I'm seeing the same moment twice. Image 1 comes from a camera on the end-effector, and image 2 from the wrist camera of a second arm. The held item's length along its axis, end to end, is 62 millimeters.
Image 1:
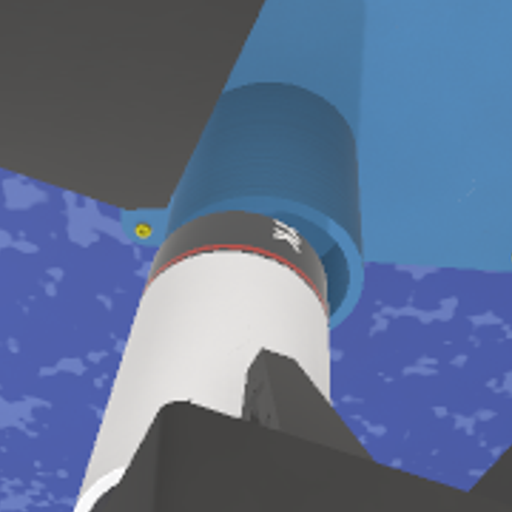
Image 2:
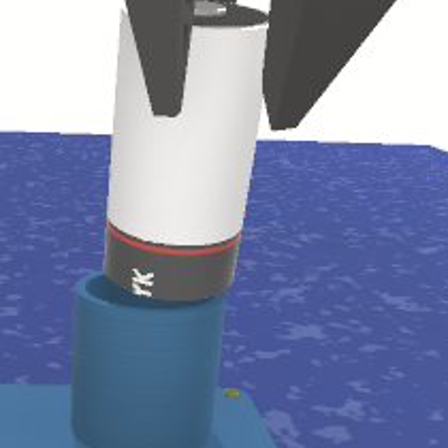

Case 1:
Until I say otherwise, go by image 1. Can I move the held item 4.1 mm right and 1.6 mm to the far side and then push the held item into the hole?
No. Tilt the held item's back end 11° to the far side, pivoting on its tip. Then make that move, and slide it straight in.
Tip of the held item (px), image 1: (237,289)
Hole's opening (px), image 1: (260,278)
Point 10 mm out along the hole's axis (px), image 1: (257,315)
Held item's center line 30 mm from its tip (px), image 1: (223,393)
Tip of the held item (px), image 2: (168,271)
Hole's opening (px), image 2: (150,288)
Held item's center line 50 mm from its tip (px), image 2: (192,65)
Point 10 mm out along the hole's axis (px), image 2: (152,250)
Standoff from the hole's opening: 5.3 mm
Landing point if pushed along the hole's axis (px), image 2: (166,290)
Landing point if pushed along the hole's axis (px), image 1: (239,270)
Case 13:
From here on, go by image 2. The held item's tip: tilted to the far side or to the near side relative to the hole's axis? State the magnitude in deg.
Far side, 10°
